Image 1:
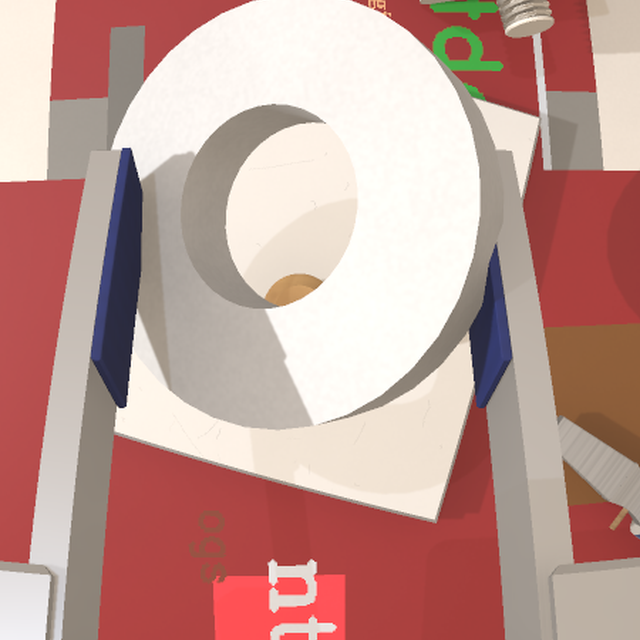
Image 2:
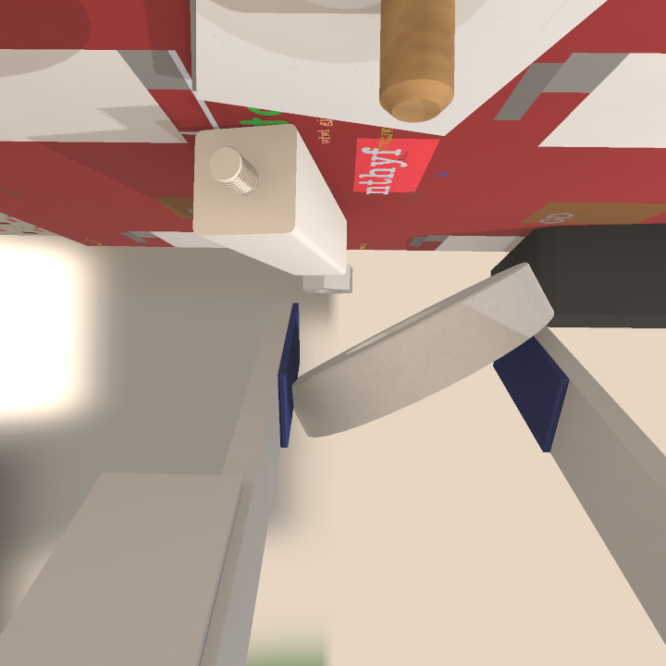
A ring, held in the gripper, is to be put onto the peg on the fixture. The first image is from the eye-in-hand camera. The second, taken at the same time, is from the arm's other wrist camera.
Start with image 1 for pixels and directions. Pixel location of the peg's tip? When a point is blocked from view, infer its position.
(299, 310)

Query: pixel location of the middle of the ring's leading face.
(304, 215)

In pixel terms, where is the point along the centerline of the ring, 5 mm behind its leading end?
(283, 210)

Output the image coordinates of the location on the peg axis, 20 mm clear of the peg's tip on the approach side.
(299, 307)

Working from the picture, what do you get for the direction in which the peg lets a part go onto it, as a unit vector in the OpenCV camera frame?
[0.00, 0.09, 1.00]

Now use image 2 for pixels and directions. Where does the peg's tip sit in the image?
(416, 111)

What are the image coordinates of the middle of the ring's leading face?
(399, 325)

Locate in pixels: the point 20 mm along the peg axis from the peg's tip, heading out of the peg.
(414, 234)

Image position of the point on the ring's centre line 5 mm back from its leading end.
(412, 350)

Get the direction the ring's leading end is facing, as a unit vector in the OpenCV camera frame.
[-0.46, -0.89, 0.02]

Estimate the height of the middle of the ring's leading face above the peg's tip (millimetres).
34.3

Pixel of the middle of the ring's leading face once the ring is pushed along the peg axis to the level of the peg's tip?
(402, 138)

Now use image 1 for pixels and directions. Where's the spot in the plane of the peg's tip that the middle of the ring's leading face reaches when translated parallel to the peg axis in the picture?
(303, 244)

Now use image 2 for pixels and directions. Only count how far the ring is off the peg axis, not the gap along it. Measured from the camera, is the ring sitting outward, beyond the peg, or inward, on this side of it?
Outward

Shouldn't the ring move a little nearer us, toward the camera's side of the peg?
Yes

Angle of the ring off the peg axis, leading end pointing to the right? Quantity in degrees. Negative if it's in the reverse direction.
-28

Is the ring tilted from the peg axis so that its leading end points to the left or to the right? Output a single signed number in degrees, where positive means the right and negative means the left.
-28

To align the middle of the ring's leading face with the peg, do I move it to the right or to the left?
Right

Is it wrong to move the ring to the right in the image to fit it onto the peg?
No

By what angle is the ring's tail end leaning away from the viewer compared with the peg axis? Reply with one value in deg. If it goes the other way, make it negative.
5

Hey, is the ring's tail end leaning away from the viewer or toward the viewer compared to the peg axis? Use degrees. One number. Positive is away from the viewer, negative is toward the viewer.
5
